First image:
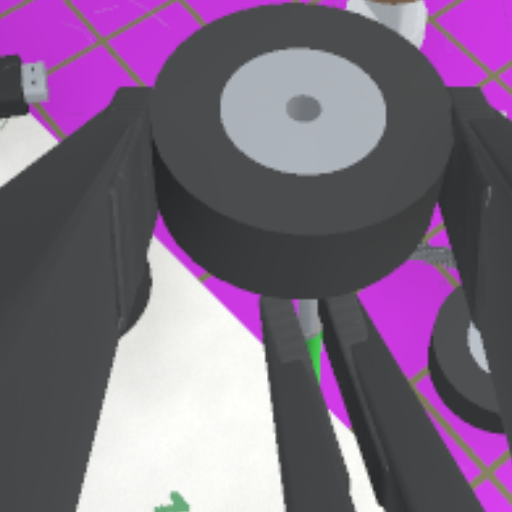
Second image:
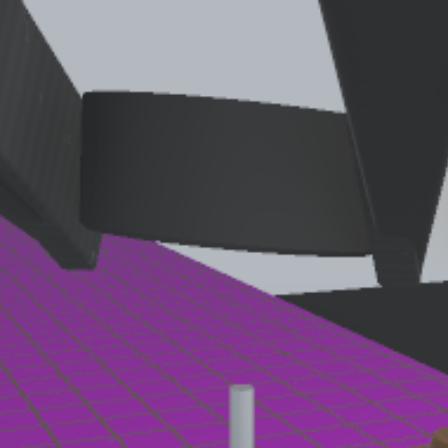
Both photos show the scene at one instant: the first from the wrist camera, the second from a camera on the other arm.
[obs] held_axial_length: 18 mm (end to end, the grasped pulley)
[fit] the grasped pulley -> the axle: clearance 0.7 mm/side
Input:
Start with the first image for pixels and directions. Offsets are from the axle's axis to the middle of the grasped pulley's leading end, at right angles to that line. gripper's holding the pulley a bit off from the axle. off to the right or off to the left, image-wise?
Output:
to the left
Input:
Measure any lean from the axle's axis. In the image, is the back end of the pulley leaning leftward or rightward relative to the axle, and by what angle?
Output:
Rightward, 4°
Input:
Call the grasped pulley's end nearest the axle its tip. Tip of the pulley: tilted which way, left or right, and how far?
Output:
4° to the left
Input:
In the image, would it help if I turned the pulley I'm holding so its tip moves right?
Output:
Yes
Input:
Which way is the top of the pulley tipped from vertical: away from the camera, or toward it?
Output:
away
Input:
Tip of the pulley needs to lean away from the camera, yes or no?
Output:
Yes
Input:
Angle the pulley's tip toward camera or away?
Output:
away
